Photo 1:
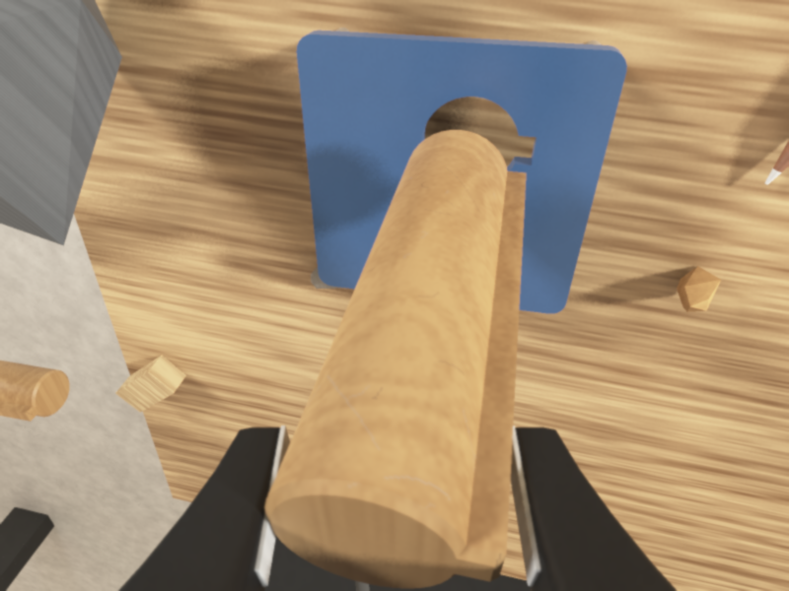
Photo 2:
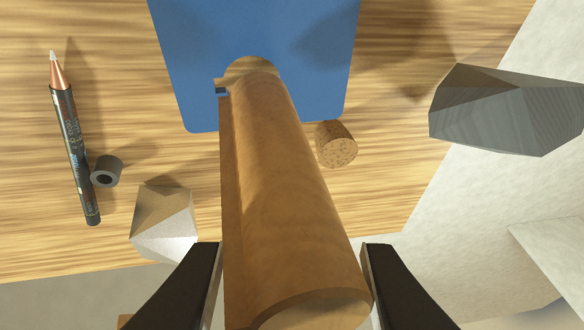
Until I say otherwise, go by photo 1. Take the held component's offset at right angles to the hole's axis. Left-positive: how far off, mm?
1 mm

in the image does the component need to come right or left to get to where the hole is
right

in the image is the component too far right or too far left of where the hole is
too far left

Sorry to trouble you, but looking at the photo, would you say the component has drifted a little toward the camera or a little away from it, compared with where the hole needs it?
away

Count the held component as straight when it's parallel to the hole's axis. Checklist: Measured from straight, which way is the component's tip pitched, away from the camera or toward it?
The tip is pitched 4° toward the camera.

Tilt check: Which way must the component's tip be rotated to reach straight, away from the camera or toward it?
The tip must be rotated 4° away from the camera.

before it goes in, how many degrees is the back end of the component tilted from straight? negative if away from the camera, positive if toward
-4°
